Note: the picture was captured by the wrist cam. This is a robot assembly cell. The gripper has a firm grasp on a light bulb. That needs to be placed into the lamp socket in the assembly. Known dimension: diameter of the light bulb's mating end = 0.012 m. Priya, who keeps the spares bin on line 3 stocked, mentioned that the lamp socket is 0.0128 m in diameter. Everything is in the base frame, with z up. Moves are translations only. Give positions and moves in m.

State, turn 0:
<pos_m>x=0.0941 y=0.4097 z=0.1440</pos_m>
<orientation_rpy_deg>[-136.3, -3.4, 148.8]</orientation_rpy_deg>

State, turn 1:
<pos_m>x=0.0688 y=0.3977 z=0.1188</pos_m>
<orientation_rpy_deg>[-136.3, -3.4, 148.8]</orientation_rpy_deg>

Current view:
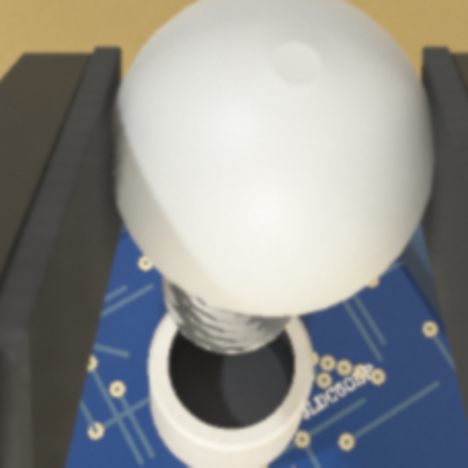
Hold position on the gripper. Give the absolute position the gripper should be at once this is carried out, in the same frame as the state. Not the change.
x=0.0688 y=0.3977 z=0.1188
